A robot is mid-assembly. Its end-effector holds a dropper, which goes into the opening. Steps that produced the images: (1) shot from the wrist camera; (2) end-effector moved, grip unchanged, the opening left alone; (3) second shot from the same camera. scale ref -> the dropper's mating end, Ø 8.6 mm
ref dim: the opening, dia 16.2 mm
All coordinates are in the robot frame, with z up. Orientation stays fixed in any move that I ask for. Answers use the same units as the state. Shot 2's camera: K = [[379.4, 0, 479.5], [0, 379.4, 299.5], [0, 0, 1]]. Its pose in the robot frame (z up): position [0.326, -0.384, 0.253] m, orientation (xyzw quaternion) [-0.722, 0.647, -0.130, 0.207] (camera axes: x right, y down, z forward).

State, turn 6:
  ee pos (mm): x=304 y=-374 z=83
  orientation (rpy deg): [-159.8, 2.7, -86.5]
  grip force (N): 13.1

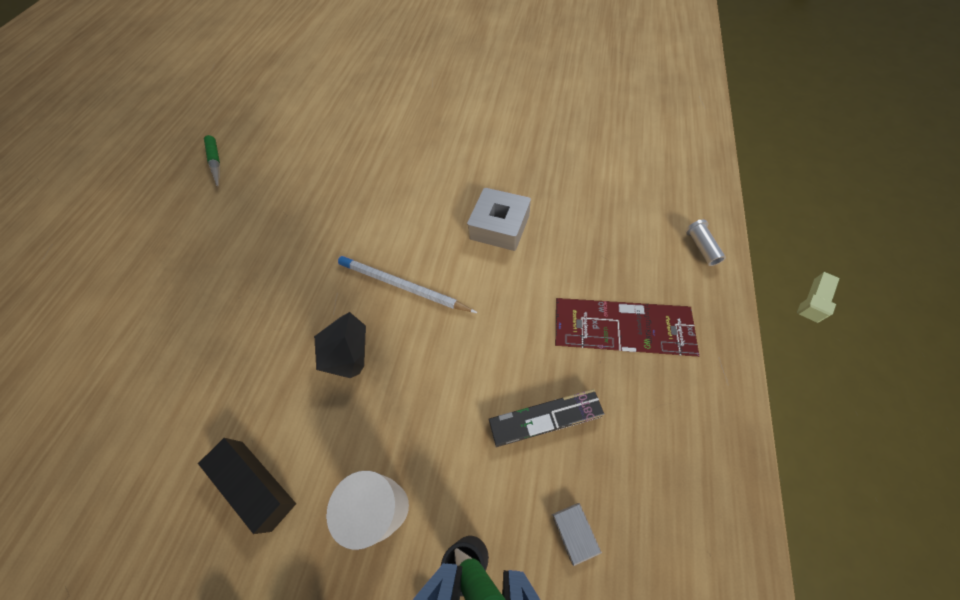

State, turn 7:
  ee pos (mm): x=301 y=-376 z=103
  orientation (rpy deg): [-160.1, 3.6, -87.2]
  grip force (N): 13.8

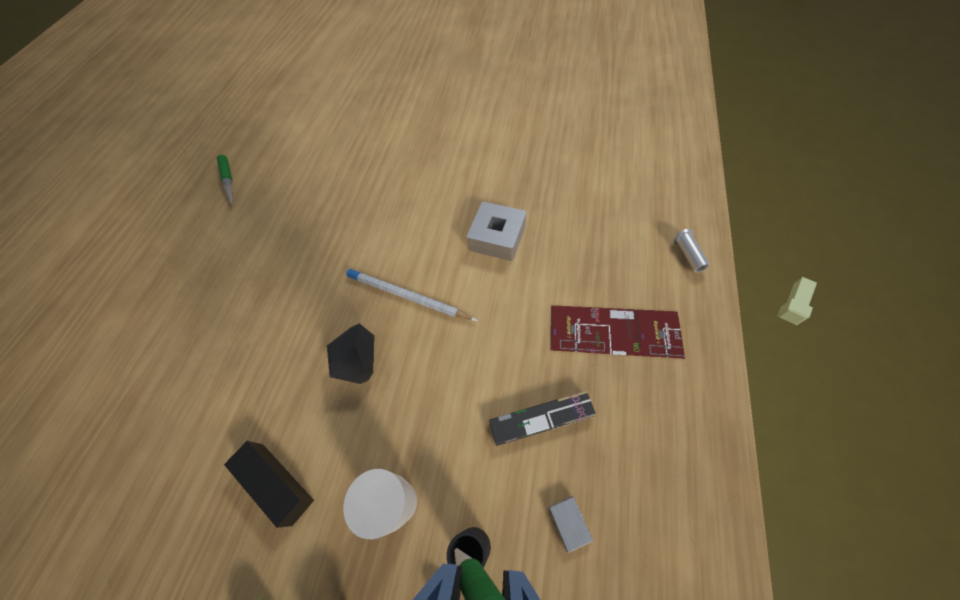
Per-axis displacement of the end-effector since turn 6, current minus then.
x=-3 y=-2 z=20
